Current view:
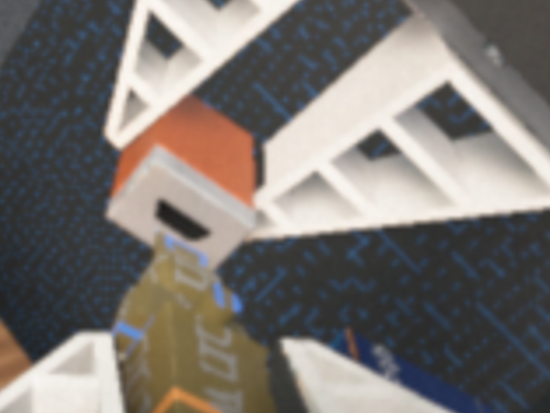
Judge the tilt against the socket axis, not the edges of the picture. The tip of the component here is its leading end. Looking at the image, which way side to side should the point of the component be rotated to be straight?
Right
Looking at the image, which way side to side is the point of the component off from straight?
Left
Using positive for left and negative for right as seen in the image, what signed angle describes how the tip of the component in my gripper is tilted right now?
6°
